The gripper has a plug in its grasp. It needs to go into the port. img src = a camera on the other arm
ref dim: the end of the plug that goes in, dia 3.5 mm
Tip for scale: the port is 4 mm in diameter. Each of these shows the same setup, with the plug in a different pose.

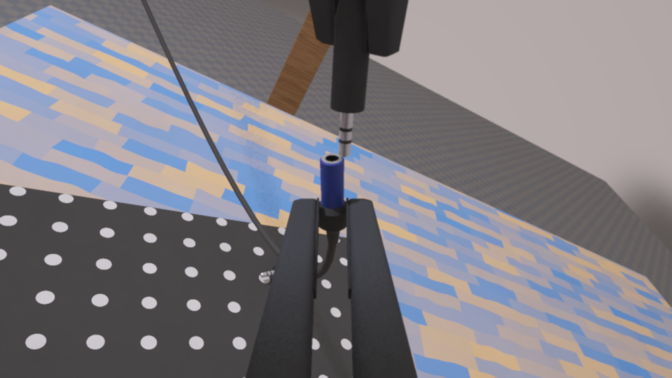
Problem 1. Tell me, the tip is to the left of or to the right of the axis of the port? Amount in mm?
right, 3 mm
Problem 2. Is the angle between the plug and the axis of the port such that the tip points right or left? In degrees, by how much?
left, 3.6°
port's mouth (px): (332, 158)
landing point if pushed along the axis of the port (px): (344, 157)

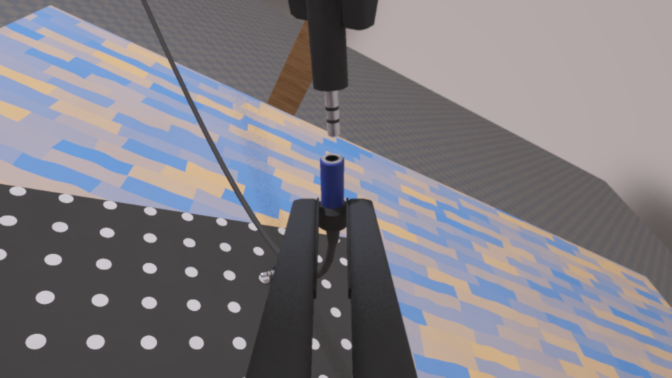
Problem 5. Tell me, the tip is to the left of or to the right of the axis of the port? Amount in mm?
right, 1 mm
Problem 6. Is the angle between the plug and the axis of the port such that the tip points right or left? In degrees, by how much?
right, 2.8°
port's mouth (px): (332, 158)
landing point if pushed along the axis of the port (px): (334, 156)
